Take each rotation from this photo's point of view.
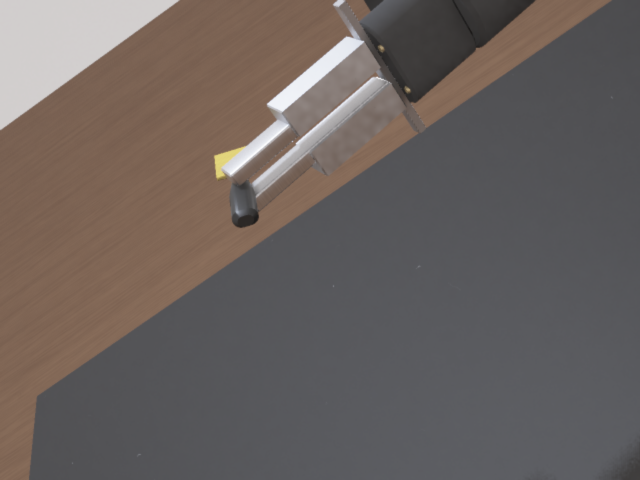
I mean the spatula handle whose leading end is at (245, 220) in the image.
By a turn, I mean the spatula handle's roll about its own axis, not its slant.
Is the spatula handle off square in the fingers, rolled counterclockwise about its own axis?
No

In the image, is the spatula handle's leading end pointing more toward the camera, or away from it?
Toward
